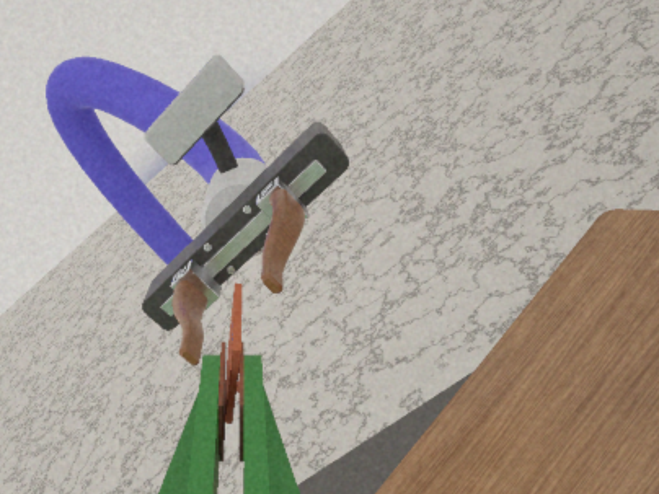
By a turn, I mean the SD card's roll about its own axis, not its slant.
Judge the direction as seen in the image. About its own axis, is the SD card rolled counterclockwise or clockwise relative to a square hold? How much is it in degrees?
Clockwise, 5°

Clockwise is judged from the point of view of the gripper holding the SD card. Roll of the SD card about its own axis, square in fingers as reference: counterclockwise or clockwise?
Clockwise

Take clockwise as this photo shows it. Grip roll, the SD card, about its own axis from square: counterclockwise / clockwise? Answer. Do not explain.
Clockwise

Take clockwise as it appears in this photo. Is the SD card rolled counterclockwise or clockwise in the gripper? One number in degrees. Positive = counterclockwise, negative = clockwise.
-5
